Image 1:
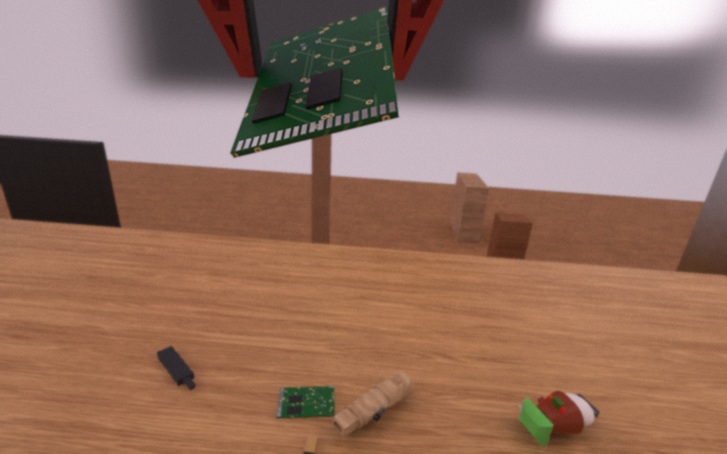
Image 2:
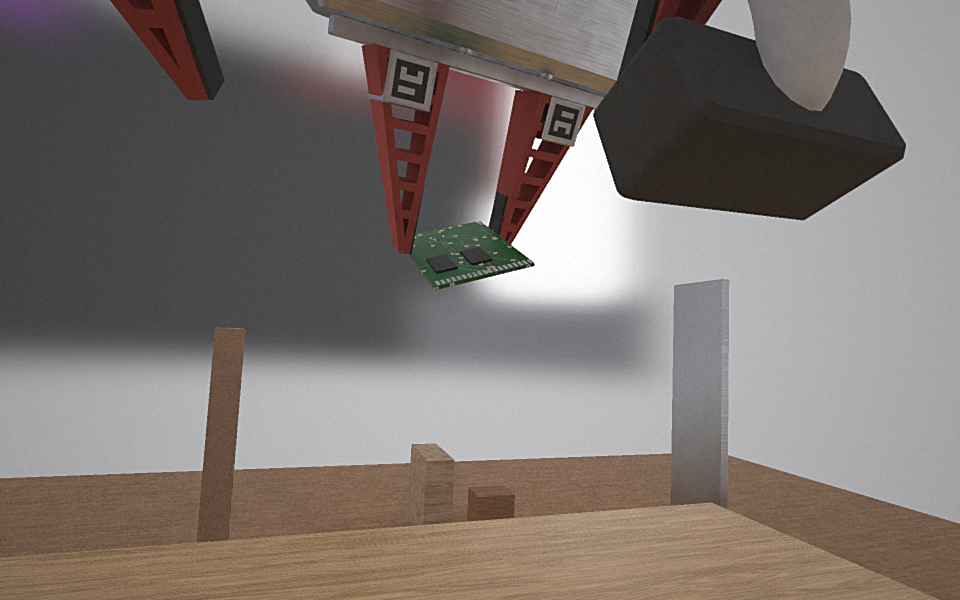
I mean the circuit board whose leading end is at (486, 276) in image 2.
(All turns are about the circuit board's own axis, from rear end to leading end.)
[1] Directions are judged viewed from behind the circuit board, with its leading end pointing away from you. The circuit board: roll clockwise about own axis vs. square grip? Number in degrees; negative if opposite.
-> 20
